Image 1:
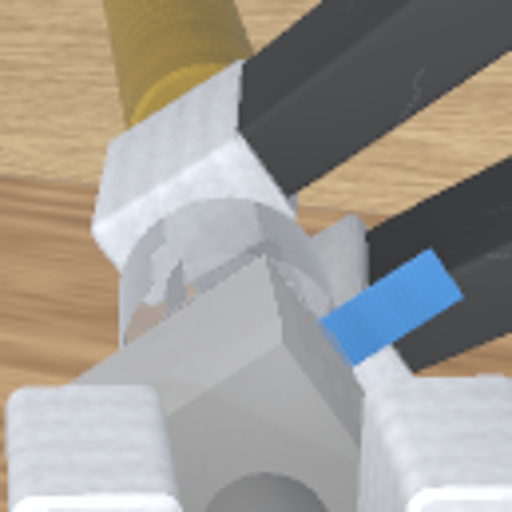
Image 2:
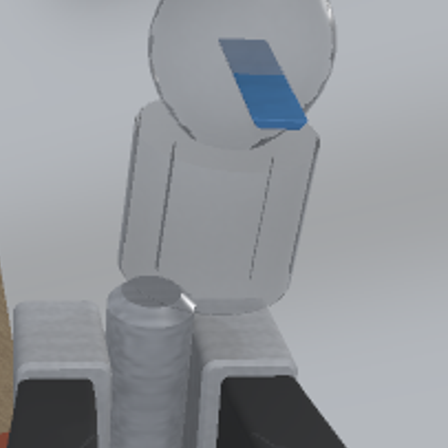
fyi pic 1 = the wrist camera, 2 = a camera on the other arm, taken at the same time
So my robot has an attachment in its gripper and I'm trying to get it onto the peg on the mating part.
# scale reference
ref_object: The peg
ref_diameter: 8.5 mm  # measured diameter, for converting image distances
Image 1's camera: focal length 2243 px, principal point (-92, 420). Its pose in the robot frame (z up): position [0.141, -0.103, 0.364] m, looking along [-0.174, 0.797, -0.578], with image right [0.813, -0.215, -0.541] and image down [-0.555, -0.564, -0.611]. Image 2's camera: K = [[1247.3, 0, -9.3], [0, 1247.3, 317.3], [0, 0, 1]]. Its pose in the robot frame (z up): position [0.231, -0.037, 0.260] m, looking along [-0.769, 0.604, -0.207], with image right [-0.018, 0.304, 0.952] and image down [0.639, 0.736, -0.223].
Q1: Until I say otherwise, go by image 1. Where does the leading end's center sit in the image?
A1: (222, 297)

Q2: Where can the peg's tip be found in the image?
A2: (259, 329)

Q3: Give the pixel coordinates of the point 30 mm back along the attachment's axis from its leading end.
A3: (248, 443)

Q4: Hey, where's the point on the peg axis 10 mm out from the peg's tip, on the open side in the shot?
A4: (273, 379)

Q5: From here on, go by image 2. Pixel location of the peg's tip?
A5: (151, 291)

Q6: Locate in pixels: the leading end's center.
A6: (203, 269)

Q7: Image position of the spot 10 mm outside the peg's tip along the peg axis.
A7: (158, 199)

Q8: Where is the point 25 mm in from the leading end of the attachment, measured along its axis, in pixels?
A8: (245, 16)

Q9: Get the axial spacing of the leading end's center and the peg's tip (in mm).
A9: 2.1 mm

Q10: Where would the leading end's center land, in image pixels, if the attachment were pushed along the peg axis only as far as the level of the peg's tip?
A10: (201, 288)

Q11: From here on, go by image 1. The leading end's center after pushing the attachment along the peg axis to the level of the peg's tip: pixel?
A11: (220, 287)

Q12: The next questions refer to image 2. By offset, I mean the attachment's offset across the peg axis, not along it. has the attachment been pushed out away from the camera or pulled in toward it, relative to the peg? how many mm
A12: pushed out away from the camera, 1.3 mm

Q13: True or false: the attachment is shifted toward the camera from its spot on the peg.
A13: False

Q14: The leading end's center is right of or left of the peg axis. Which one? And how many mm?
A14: Right, 4.7 mm

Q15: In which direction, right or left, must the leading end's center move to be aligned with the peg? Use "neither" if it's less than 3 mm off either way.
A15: Left

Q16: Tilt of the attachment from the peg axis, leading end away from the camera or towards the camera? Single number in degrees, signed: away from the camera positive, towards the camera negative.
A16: -1
